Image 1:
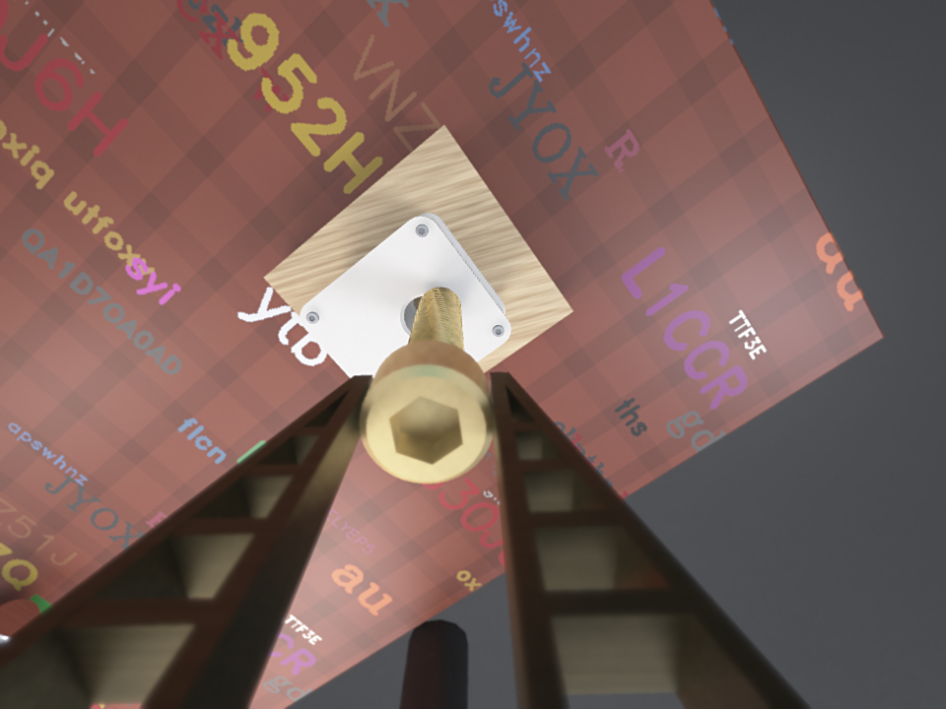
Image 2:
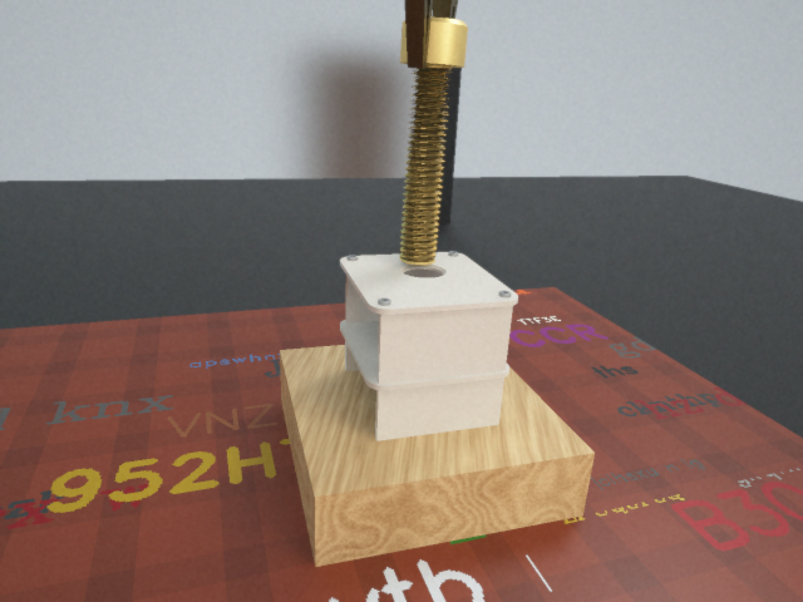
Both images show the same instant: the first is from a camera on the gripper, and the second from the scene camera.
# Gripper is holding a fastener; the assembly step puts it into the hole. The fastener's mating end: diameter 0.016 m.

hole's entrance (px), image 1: [425, 318]
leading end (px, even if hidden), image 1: [440, 307]
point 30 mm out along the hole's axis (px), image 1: [416, 342]
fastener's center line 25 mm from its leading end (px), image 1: [438, 325]
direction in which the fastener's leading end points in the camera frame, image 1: [-0.04, -0.34, 0.94]
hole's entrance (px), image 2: [423, 270]
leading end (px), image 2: [417, 260]
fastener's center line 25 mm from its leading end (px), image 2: [421, 202]
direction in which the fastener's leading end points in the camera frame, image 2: [-0.07, 0.94, 0.33]
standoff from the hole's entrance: 2.0 mm
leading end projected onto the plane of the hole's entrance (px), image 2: [417, 265]
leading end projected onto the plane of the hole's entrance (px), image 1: [440, 305]

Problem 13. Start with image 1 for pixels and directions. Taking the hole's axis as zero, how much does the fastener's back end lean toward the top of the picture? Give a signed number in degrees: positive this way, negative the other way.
-1

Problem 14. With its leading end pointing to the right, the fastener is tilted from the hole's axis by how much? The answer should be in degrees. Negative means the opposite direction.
-2

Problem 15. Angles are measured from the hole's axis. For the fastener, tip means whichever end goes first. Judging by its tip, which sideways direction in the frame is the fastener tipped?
Left

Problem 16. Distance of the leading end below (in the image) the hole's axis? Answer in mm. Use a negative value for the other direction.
-4.8

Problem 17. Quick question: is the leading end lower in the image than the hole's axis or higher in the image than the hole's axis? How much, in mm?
4.8 mm higher
